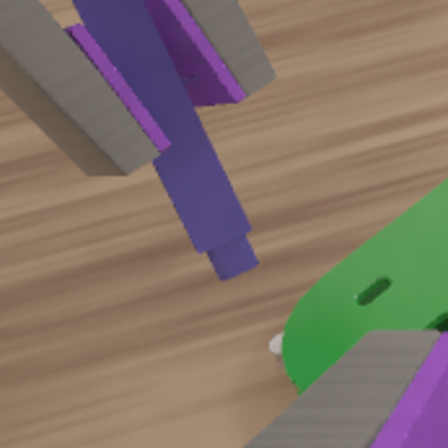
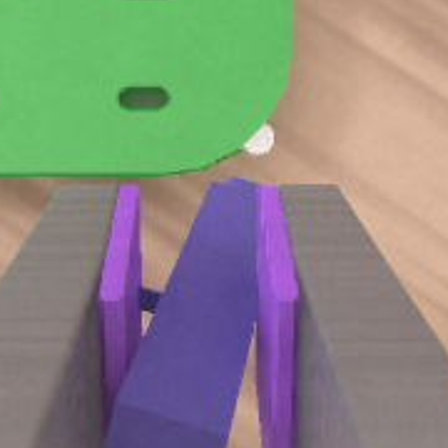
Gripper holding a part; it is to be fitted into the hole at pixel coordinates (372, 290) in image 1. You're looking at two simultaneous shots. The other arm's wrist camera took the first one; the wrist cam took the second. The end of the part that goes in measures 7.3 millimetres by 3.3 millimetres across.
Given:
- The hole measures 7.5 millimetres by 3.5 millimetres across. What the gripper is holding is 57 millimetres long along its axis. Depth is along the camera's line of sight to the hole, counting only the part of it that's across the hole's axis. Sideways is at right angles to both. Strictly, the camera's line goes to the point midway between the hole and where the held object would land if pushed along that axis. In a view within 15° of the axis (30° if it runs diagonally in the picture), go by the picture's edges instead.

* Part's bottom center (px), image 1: (239, 272)
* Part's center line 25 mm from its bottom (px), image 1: (179, 148)
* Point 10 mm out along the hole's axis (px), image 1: (357, 254)
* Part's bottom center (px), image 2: (248, 191)
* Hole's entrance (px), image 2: (144, 97)
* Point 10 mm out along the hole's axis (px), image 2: (140, 86)
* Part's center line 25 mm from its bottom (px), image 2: (221, 272)
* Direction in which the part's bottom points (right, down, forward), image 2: [0.17, -0.24, 0.96]
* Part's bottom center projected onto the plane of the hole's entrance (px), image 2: (245, 195)
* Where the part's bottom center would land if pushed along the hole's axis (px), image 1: (259, 308)
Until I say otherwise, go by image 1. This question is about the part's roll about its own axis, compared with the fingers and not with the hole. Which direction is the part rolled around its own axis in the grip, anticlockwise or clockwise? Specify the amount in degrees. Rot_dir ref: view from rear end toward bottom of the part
Clockwise, 13.4°
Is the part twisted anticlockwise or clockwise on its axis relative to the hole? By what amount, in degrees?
Clockwise, 15.7°
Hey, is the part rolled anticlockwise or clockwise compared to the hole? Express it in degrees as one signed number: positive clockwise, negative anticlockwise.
15.7
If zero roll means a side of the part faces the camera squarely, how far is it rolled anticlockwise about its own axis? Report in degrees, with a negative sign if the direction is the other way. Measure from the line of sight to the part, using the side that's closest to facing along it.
3.0
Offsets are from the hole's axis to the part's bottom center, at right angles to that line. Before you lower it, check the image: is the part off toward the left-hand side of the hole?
Yes
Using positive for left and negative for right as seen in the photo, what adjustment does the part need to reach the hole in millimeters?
-20 mm
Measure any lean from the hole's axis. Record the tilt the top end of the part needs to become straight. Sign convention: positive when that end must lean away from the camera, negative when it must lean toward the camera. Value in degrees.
-27.3°
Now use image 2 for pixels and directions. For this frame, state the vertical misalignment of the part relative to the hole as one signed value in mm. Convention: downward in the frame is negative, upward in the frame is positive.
-15 mm
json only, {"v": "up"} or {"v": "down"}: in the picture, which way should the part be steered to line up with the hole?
{"v": "up"}
